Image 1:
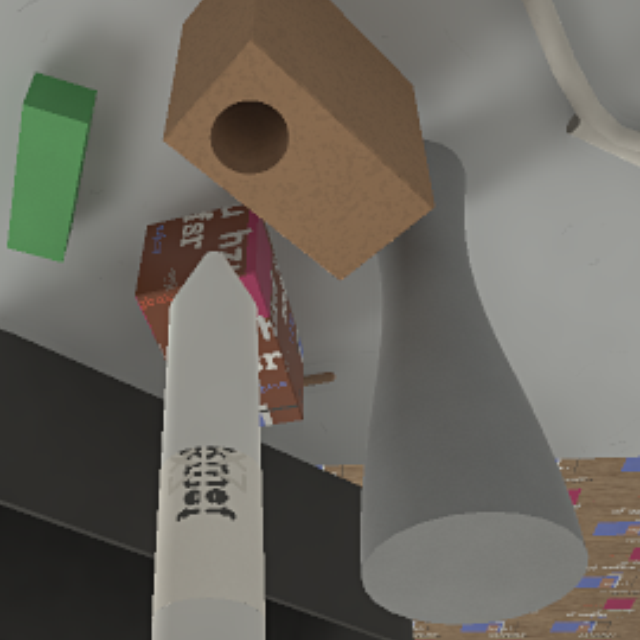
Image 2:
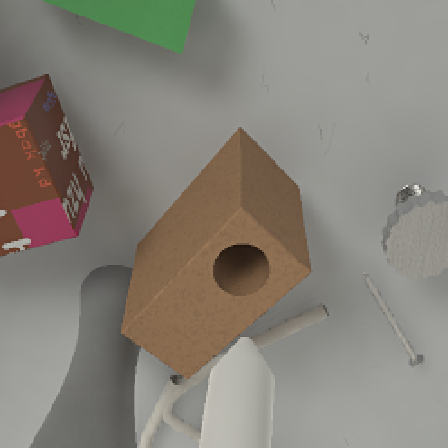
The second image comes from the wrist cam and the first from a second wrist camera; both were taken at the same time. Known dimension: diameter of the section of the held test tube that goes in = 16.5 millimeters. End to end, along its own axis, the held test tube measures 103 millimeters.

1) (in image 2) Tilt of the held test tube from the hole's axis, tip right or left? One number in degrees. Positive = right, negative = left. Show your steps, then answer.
Tip at (245, 343)
30 mm back along its center line: (237, 425)
If it were straight, that would be at (246, 422)
The difference has a component of 9.9 px left
At about 4.25 px/mm, that's 9.9 / 4.25 = 2.3 mm
Its back end leans asin(2.3 / 30) = 4° that way, so its tip points right
Answer: +4
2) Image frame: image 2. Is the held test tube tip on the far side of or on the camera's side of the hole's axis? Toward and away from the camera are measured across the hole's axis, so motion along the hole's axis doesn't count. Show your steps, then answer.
Image 2: tip at (245, 343), hole at (241, 270)
Image 1: tip at (214, 259), hole at (249, 138)
Let g be the gap along the axis, d the offset away from image 2's camera, and s the offset to the right in image 2
s ≈ 0.9 mm
In image 2 it looks 18.2 mm out along the axis: 0.51 g + 0.86 d = 18.2
In image 1 it looks -5.6 mm across the axis (right is positive): 0.99 d - 0.11 s = -5.6
Solving: g = 45.1 mm, d = -5.6 mm
Answer: Camera's side
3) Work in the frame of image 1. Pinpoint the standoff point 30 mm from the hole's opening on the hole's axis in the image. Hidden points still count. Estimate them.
(245, 216)
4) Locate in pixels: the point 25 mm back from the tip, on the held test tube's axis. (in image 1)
(212, 354)
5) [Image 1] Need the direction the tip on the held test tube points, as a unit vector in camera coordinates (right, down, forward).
[0.01, -0.83, 0.55]
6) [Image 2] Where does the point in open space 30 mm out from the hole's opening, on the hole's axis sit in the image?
(242, 327)
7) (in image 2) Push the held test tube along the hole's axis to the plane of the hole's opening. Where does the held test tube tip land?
(243, 254)
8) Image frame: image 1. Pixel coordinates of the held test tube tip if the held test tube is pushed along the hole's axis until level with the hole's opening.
(225, 136)
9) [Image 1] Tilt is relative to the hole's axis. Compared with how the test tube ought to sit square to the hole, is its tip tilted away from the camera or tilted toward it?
Toward it
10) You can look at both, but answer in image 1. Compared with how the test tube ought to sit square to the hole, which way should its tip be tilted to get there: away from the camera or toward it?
Away from the camera
